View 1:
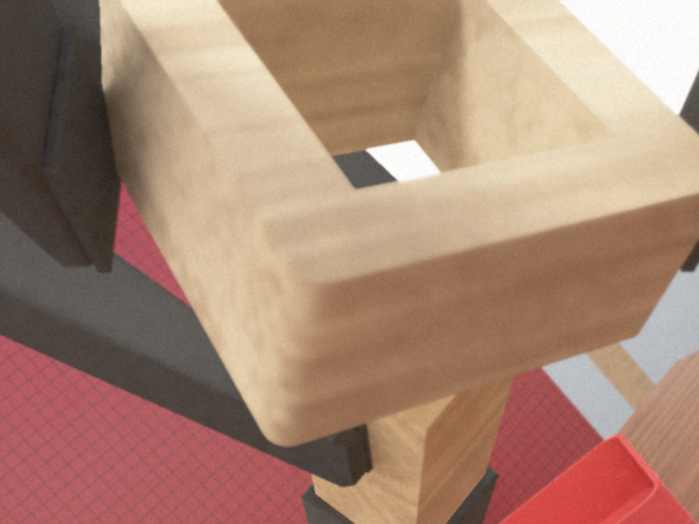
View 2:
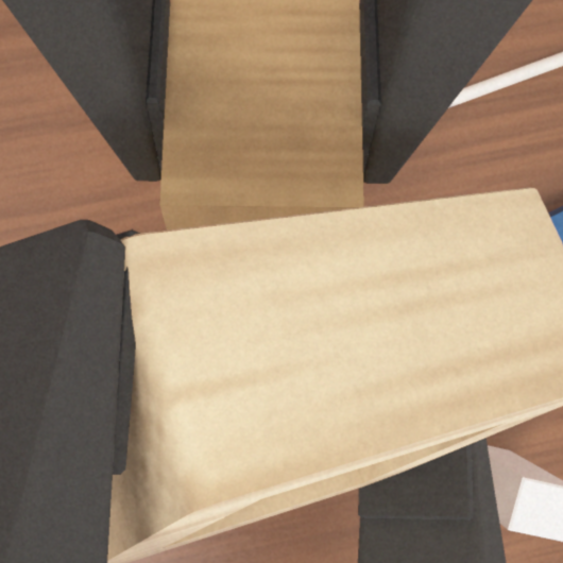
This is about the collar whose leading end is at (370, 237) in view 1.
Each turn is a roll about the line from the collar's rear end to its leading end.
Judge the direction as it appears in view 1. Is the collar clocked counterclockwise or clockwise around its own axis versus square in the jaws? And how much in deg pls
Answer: 30° counterclockwise
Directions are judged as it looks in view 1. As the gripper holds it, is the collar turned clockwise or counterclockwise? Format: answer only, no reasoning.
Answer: Counterclockwise
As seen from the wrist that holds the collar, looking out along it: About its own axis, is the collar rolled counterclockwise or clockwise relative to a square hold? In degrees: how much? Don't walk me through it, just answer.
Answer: 30° counterclockwise
